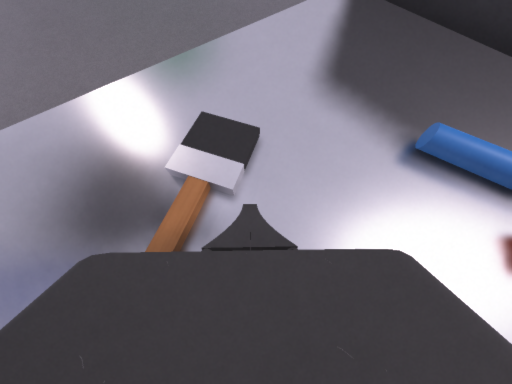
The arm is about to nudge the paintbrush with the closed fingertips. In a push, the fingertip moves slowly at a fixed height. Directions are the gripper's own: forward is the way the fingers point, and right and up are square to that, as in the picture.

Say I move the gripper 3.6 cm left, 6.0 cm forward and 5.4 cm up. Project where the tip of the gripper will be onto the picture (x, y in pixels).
(212, 130)

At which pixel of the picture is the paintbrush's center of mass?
(200, 181)

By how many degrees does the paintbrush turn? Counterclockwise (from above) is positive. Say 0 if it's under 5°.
22
